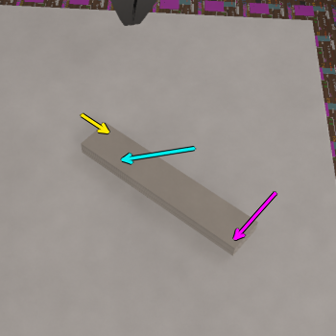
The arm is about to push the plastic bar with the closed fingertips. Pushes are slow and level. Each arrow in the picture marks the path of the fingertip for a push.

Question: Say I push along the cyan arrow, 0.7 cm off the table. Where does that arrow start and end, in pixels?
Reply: From (193, 148) to (123, 159)

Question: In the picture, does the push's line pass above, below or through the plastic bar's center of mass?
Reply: Above it

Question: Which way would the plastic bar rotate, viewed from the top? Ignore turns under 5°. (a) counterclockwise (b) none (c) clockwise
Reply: a
